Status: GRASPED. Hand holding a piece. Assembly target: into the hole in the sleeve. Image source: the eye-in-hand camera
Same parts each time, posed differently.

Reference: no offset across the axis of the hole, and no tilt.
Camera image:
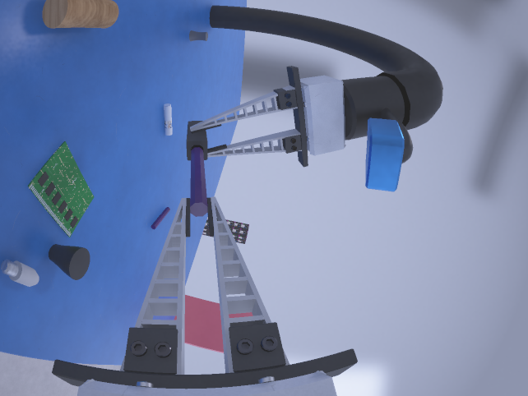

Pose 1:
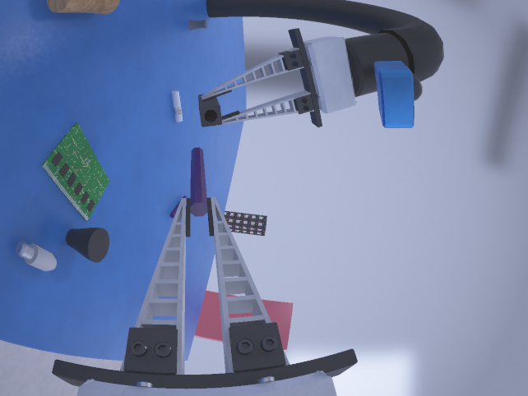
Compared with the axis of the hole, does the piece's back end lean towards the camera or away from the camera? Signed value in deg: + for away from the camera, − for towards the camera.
0

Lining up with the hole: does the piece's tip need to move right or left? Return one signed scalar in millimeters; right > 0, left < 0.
+15.0

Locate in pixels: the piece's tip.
(197, 152)

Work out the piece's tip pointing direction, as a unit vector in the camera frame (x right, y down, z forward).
[-0.04, -0.55, 0.83]

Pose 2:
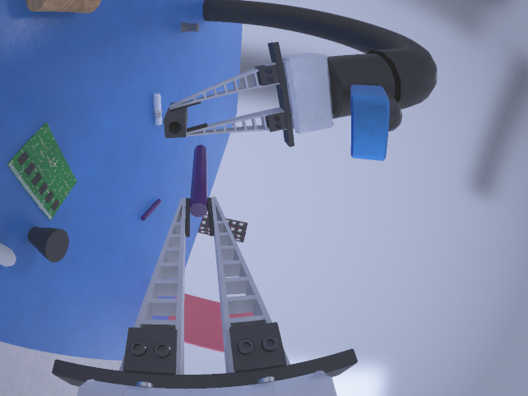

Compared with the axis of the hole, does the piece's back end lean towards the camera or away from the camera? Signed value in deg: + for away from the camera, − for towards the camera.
+2

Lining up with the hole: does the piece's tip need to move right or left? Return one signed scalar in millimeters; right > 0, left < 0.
-23.2

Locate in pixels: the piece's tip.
(200, 150)

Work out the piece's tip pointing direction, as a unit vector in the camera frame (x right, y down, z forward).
[0.00, -0.58, 0.81]

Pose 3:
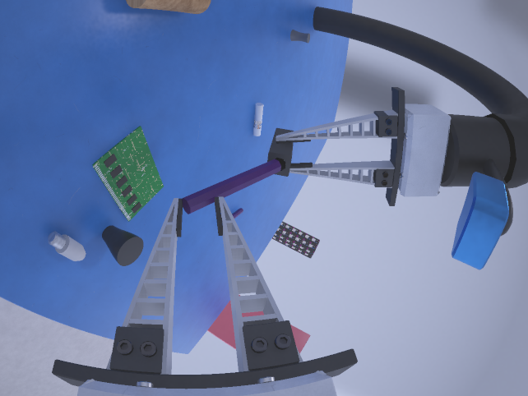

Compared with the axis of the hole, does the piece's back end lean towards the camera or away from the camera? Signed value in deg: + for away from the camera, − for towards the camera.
+4

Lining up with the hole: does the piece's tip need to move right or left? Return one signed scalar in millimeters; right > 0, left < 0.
+1.9

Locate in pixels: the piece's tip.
(275, 165)

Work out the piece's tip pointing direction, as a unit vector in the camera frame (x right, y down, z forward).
[0.82, -0.36, 0.45]
